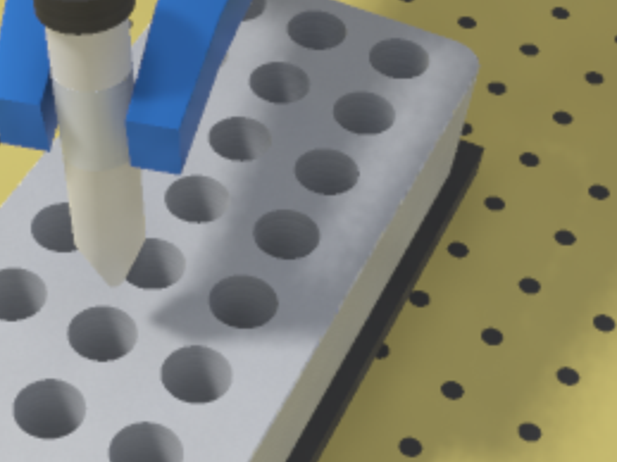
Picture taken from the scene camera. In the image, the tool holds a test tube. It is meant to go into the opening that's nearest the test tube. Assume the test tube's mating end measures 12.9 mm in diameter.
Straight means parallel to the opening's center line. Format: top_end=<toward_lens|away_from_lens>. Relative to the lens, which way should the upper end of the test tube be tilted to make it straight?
top_end=toward_lens
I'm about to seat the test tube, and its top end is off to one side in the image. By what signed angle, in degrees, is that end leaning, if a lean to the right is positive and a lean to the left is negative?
-5°
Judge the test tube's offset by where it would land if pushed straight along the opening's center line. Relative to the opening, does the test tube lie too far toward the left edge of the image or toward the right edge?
It lies too far toward the right edge.
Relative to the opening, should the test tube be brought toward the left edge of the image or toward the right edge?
It should be brought toward the left edge.
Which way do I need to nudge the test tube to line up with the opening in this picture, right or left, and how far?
Left, 2 mm
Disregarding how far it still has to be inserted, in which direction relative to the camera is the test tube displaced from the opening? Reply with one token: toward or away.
away
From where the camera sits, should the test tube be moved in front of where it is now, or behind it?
in front
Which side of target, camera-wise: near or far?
Far.
